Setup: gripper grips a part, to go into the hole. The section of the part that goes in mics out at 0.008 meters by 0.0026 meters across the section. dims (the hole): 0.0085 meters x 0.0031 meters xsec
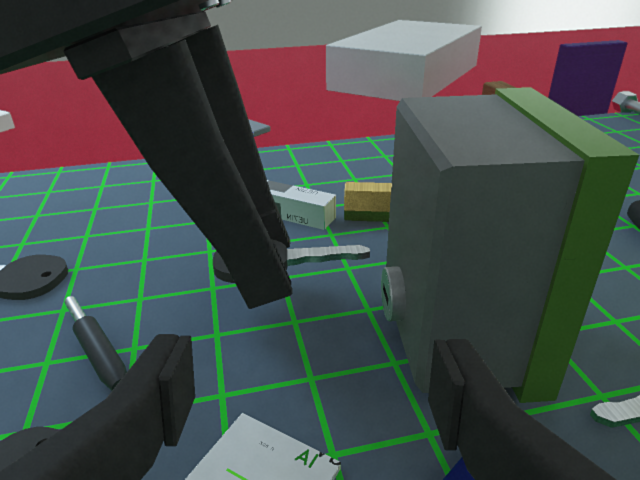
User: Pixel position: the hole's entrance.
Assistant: x=385, y=294
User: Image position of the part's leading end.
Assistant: x=369, y=252
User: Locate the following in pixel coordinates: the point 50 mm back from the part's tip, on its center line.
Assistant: x=227, y=261
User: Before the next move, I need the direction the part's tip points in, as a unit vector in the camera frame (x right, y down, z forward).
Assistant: [1.00, -0.06, 0.05]
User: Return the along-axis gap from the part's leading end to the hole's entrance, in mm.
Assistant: 2 mm
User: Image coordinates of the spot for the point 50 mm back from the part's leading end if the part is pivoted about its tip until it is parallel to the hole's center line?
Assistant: x=227, y=260
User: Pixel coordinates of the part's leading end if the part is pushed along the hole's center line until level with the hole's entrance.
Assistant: x=374, y=252
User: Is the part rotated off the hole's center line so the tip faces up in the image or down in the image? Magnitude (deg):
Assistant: 0 degrees
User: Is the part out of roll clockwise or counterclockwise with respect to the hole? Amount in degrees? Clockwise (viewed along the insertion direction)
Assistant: counterclockwise, 6 degrees
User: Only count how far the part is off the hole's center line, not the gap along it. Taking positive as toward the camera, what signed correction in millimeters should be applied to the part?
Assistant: +18 mm
